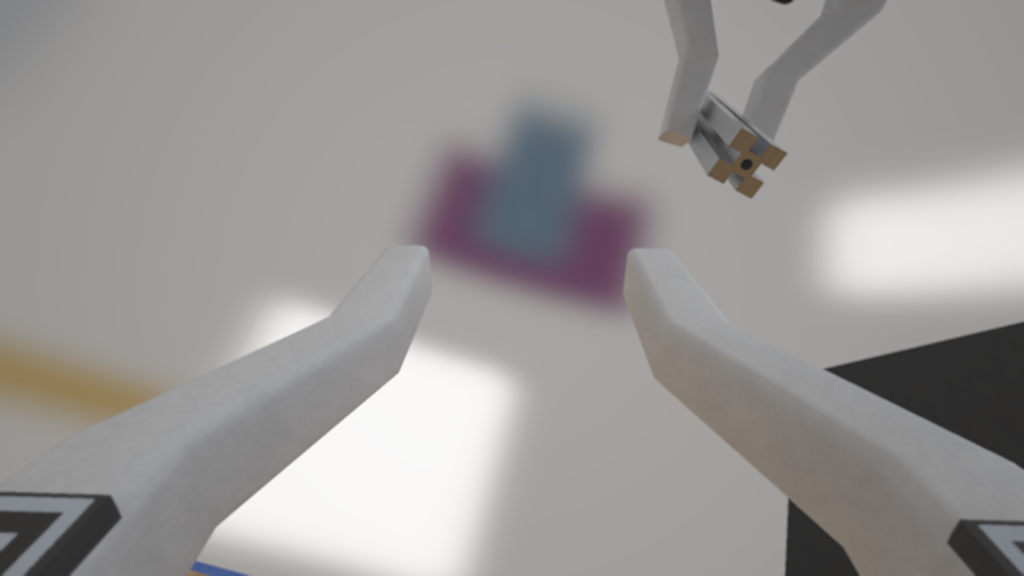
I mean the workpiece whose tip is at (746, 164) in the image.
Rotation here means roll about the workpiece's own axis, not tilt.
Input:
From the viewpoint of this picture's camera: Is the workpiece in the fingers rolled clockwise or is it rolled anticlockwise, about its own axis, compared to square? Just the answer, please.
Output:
Clockwise
